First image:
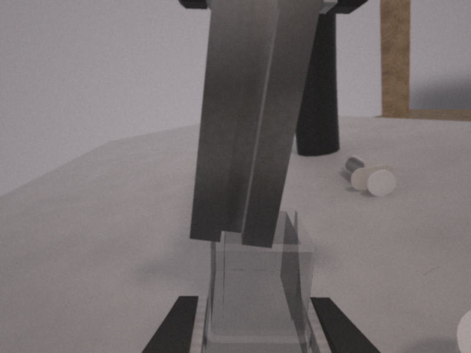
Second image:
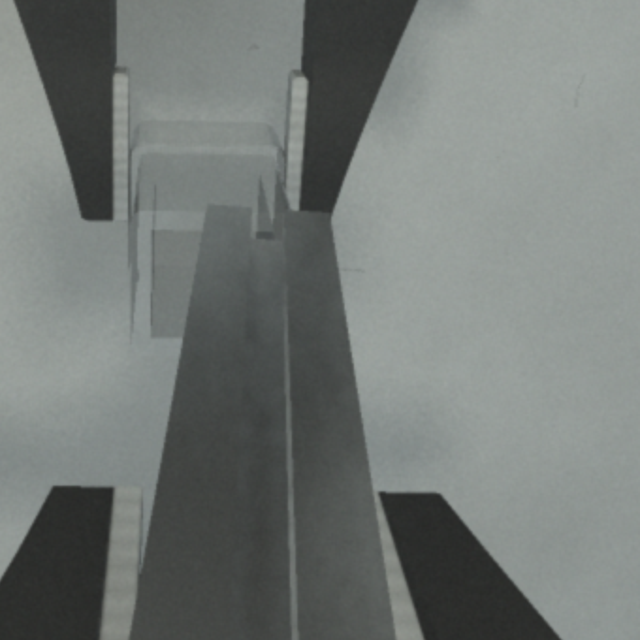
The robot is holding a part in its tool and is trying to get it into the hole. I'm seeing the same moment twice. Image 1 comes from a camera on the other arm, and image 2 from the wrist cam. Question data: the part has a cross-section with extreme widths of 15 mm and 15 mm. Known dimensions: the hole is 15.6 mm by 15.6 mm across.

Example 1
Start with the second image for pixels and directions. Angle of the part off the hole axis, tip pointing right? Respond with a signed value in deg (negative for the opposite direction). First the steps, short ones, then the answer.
Tip at (264, 263)
50 mm back along its center line: (258, 609)
If it were straight, that would be at (337, 609)
The difference has a component of 78.7 px left
At about 14.63 px/mm, that's 78.7 / 14.63 = 5.4 mm
Its back end leans asin(5.4 / 50) = 6° that way, so its tip points right
Answer: 6
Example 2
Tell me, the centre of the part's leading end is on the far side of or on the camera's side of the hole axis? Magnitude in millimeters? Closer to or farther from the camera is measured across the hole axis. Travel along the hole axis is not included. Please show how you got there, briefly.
The second image: tip at (264, 263), hole at (211, 285)
The first image: tip at (231, 224), hole at (259, 225)
Let g be the gap along the axis, d the offset away from the second image's camera, and s the offset to the right in the second image
s ≈ 7.1 mm
In the second image it looks -2.2 mm out along the axis: 0.49 g + 0.87 d - 0.06 s = -2.2
In the first image it looks -0.2 mm out along the axis: 0.88 g + 0.45 d - 0.14 s = -0.2
Solving: g = 2.7 mm, d = -3.6 mm
Answer: 3.6 mm to the camera's side
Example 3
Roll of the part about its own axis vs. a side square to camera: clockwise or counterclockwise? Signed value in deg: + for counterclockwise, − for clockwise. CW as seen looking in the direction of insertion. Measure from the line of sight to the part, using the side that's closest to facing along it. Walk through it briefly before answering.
Across its tip, its midline runs from (204, 259) to (324, 268)
Square to the camera, that would run from (204, 261) to (325, 265)
So it's rolled about 2° clockwise
Answer: -2
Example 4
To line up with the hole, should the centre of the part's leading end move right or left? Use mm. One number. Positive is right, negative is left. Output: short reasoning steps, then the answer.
Tip at (264, 263), hole at (211, 285)
Gap along the axis ≈ 2.7 mm
Pushed straight in, it lands at (262, 253)
Its miss has a component of 55.2 px right
Scale that way ≈ 7.76 px/mm
Offset = 55.2 / 7.76 = 7.1 mm
Answer: -7.1
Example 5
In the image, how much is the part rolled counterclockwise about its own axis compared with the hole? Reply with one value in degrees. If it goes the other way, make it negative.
0
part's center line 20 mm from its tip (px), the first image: (245, 127)
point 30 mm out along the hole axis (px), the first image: (267, 86)
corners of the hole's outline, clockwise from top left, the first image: (225, 210), (286, 211), (301, 244), (224, 243)
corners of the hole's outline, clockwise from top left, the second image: (151, 229), (274, 231), (268, 339), (150, 337)
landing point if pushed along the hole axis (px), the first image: (230, 235)
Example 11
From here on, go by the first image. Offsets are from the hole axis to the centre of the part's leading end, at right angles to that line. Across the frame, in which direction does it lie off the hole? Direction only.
left
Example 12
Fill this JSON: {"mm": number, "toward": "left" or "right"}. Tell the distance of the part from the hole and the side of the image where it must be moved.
{"mm": 6.1, "toward": "right"}
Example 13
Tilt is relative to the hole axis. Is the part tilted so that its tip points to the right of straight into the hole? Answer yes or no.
no
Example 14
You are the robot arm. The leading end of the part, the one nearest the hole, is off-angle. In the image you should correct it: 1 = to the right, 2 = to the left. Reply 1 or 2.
1
